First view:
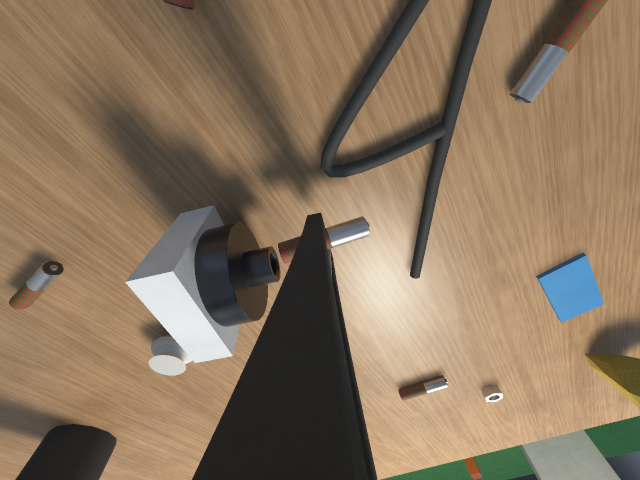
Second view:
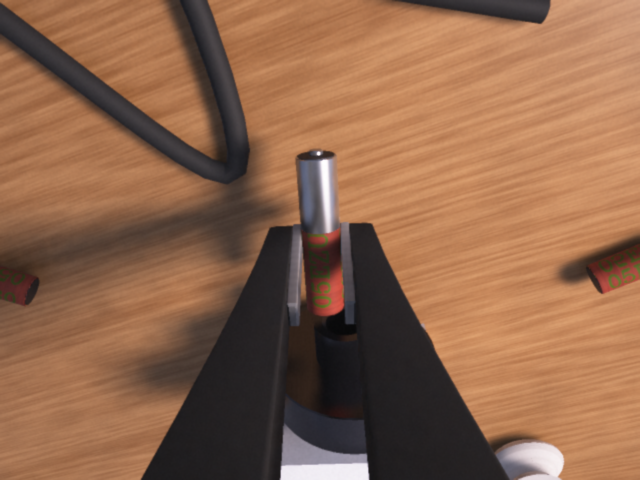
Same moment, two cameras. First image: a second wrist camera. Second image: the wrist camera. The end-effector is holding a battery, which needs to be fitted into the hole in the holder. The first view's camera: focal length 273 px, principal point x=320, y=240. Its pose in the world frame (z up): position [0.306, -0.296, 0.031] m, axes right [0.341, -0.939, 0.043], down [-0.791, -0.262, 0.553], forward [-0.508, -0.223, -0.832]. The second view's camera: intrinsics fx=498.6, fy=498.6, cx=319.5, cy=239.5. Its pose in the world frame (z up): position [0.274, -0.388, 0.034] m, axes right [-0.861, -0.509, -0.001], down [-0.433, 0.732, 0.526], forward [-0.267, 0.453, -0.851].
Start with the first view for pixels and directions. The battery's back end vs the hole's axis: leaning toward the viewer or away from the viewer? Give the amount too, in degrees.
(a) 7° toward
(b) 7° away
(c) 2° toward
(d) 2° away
b

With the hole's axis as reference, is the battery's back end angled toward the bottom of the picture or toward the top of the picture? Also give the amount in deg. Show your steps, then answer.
Tip at x=281, y=253
30 mm back along its center line: x=339, y=234
If it were straight, that would be at x=341, y=240
The difference has a component of 6.0 px toward the top of the picture
At about 2.06 px/mm, that's 6.0 / 2.06 = 2.9 mm
Its back end leans asin(2.9 / 30) = 6° that way, so its tip points toward the bottom of the picture
=> Up, 6°

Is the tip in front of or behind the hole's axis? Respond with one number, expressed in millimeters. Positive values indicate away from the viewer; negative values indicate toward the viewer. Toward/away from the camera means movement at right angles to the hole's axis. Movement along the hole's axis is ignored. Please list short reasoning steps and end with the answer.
The first view: tip at x=281, y=253, hole at x=274, y=263
The second view: tip at x=325, y=307, hole at x=344, y=319
Let g be the gap along the axis, d the offset away from the first view's camera, and s the offset downward in the first view
s ≈ -4.3 mm
In the first view it looks 4.0 mm out along the axis: 0.96 g + 0.27 d = 4.0
In the second view it looks -5.4 mm across the axis (right is positive): 0.56 d + 0.83 s = -5.4
Solving: g = 5.1 mm, d = -3.3 mm
=> -3.3

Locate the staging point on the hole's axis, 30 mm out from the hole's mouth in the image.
x=332, y=251

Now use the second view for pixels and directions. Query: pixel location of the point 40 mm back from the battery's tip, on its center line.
x=316, y=170

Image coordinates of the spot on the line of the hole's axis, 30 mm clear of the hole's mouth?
x=342, y=230

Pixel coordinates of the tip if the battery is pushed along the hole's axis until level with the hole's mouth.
x=326, y=320

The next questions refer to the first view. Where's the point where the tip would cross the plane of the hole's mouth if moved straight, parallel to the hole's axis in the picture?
x=271, y=255

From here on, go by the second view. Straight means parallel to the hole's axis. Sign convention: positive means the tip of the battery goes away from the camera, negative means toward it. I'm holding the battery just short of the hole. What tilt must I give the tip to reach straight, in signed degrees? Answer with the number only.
9

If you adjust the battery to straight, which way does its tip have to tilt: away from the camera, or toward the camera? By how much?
Away from the camera, 9 degrees
